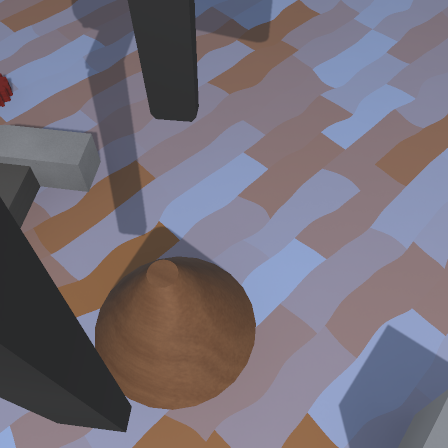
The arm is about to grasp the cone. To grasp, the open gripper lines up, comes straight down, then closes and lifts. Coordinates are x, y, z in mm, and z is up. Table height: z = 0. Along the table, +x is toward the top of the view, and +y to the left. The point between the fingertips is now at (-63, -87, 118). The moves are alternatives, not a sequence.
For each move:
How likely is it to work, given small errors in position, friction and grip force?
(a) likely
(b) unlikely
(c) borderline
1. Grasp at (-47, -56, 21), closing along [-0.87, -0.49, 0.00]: b
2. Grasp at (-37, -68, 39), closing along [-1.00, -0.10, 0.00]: b
